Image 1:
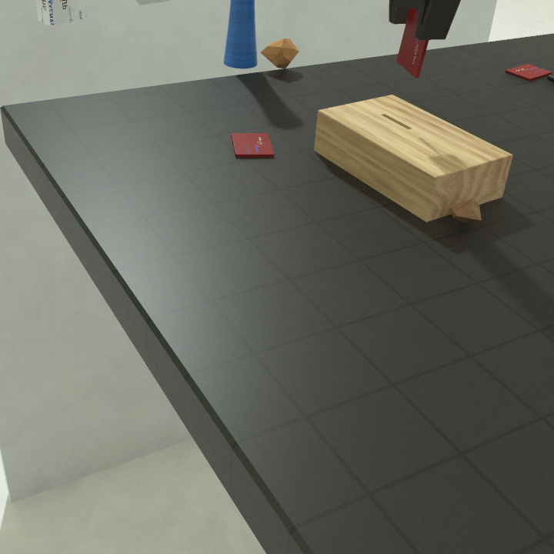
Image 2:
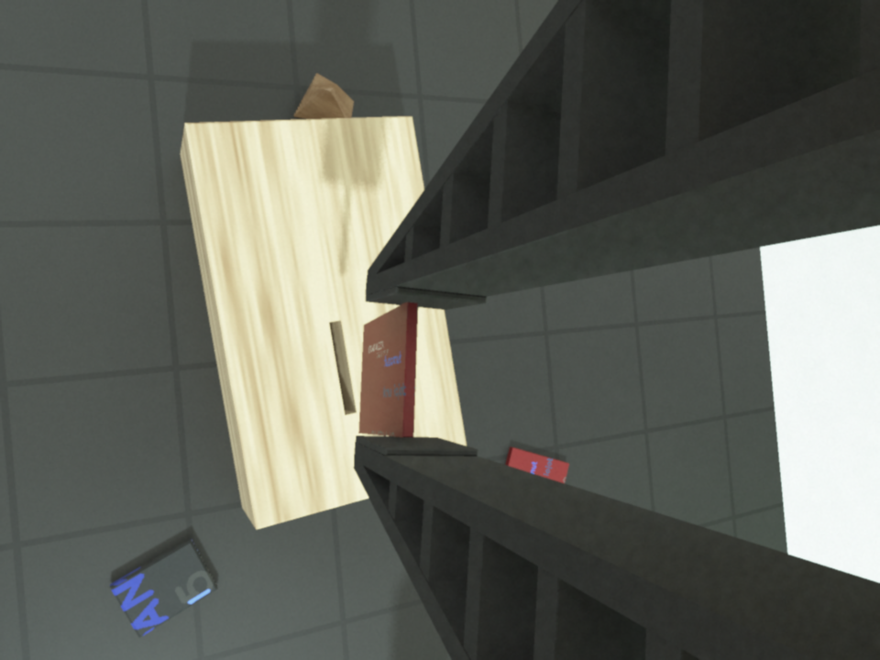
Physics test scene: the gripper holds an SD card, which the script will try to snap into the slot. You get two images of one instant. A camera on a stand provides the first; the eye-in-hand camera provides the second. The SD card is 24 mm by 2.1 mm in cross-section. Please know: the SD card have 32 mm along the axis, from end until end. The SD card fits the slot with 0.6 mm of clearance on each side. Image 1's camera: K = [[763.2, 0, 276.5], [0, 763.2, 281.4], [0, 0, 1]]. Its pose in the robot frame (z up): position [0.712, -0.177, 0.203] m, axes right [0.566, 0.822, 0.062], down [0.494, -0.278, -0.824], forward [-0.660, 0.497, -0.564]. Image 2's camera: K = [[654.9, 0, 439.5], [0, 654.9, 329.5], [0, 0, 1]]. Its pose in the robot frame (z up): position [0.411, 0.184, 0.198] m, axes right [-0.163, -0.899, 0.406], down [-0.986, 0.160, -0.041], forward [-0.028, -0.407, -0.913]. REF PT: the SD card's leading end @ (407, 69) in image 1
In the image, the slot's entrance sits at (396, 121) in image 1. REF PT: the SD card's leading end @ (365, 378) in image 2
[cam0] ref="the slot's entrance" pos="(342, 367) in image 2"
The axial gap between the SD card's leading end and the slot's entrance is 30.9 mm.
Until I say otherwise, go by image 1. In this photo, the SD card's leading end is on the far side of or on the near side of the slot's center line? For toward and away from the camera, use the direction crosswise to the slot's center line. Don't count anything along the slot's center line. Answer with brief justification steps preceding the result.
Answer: Image 1: leading end at (407, 69), slot at (396, 121)
Image 2: leading end at (365, 378), slot at (342, 367)
Let g be the gap along the axis, d the offset away from image 1's camera, and s the offset to the right in image 1
s ≈ 1.6 mm
In image 1 it looks 30.1 mm out along the axis: 0.93 g + 0.37 d = 30.1
In image 2 it looks 2.2 mm across the axis (down is positive): 0.84 d - 0.54 s = 2.2
Solving: g = 30.9 mm, d = 3.6 mm
Answer: far side

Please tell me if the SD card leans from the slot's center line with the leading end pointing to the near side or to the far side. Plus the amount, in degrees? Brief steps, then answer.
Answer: Leading end at (407, 69)
10 mm back along its center line: (411, 53)
If it were straight, that would be at (410, 52)
The difference has a component of 0.2 px to the near side
At about 0.53 px/mm, that's 0.2 / 0.53 = 0.4 mm
Its tail end leans asin(0.4 / 10) = 2° that way, so its leading end points to the far side
Answer: 2° to the far side

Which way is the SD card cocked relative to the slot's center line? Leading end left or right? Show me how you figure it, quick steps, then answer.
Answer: Leading end at (407, 69)
10 mm back along its center line: (411, 53)
If it were straight, that would be at (410, 52)
The difference has a component of 1.6 px right
At about 1.75 px/mm, that's 1.6 / 1.75 = 0.9 mm
Its tail end leans asin(0.9 / 10) = 5° that way, so its leading end points left
Answer: left

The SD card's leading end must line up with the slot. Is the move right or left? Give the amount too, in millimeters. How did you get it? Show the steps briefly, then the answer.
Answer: Leading end at (407, 69), slot at (396, 121)
Gap along the axis ≈ 30.9 mm
Pushed straight in, it lands at (399, 119)
Its miss has a component of 2.7 px right
Scale that way ≈ 1.66 px/mm
Offset = 2.7 / 1.66 = 1.6 mm
Answer: 1.6 mm left

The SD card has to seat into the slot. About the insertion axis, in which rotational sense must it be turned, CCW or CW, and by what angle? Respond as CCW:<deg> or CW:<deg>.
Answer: CCW:14
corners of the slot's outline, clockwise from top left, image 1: (380, 114), (384, 113), (412, 128), (408, 129)
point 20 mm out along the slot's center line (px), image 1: (401, 89)
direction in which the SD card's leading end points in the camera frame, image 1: [-0.14, 0.78, 0.60]
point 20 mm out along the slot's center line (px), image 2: (365, 368)
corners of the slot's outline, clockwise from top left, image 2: (328, 322), (340, 320), (356, 412), (344, 415)
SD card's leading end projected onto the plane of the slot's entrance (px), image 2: (330, 375)

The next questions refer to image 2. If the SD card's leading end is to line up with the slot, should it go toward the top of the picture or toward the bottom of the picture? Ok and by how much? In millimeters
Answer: 2.3 mm up

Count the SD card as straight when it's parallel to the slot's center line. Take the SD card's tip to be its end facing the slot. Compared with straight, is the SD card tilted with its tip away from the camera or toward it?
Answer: It's tilted with its tip away from the camera.

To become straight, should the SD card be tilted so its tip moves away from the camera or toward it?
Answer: It should be tilted so its tip moves toward the camera.
